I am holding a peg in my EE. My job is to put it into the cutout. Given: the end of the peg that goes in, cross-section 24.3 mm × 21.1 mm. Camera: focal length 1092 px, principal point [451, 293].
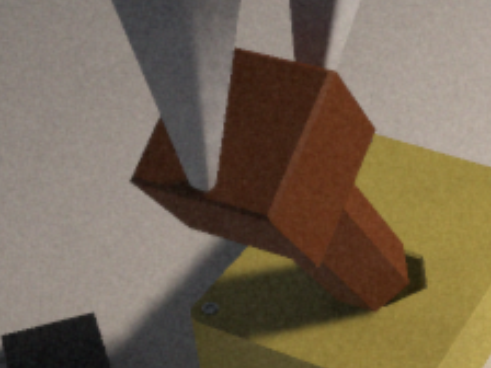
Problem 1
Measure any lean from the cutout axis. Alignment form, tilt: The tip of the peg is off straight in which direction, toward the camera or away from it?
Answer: The tip is off straight by 29° away from the camera.
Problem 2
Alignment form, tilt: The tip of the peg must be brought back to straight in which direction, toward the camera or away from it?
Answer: The tip must be brought back 29° toward the camera.
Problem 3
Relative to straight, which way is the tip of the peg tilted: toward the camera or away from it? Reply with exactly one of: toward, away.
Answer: away
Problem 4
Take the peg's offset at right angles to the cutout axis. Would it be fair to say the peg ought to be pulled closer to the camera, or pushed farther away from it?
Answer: pushed
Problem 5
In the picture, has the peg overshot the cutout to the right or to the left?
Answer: It has overshot to the left.
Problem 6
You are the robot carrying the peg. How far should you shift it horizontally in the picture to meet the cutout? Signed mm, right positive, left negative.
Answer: +3.1 mm
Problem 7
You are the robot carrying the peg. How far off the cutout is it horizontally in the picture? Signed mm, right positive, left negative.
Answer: -3.1 mm
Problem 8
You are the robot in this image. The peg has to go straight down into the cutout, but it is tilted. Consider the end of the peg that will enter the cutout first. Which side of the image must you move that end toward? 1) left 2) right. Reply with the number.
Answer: 1
